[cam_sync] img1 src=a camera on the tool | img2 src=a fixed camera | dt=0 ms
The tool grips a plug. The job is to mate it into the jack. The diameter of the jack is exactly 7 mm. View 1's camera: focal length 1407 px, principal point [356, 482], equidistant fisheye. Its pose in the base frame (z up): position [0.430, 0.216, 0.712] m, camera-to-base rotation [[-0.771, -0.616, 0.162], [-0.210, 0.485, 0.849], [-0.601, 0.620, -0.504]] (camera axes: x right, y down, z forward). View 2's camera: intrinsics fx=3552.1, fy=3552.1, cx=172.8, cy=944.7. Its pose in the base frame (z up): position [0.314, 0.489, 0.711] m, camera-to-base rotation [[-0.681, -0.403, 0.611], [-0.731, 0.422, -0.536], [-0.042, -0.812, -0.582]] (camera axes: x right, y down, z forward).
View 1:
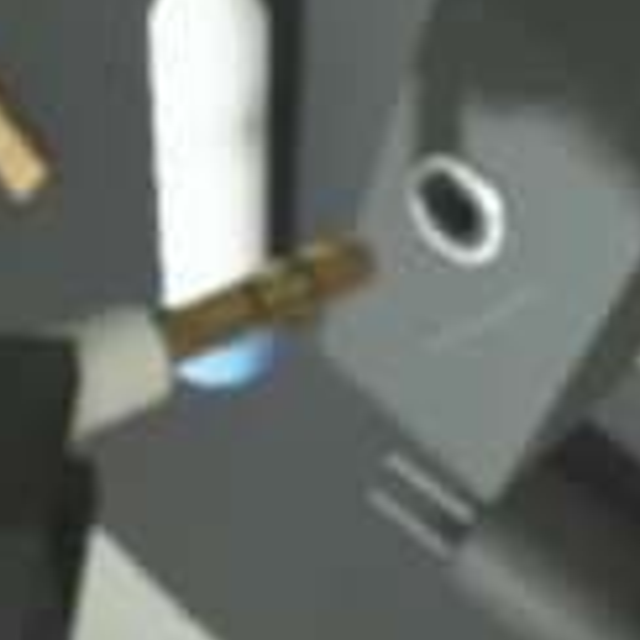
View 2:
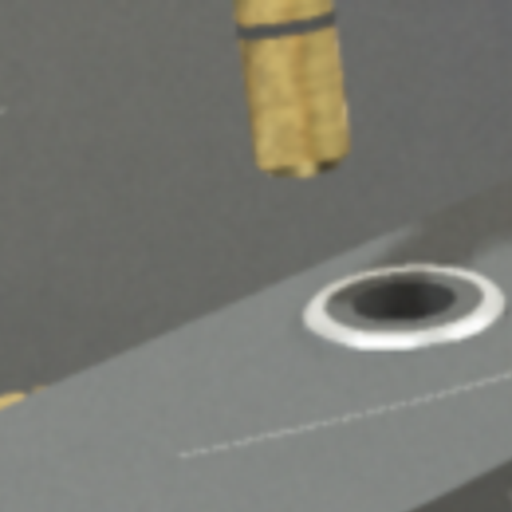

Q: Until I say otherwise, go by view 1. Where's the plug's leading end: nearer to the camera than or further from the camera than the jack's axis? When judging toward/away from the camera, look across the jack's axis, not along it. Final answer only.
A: Further
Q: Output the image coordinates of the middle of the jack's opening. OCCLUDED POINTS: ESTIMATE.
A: [453, 211]
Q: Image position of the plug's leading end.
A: [363, 256]
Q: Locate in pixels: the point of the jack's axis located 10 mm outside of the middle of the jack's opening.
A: [396, 253]
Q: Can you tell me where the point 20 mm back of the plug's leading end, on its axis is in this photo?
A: [220, 317]
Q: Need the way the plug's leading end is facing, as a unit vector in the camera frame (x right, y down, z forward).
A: [0.75, -0.40, 0.52]
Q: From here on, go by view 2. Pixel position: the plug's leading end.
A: [304, 170]
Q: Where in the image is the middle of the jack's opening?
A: [403, 301]
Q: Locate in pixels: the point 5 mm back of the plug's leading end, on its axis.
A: [294, 93]
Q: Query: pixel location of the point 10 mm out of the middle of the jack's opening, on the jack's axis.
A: [393, 158]
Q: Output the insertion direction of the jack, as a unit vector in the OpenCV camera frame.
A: [0.10, 0.84, 0.53]
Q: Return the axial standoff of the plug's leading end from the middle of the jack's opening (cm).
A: 0.98
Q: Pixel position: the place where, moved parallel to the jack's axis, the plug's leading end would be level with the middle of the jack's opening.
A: [316, 311]
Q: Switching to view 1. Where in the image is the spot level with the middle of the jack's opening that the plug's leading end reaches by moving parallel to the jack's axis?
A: [419, 216]
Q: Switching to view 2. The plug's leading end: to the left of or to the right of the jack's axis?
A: Left
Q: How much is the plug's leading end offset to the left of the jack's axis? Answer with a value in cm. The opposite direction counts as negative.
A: +0.59
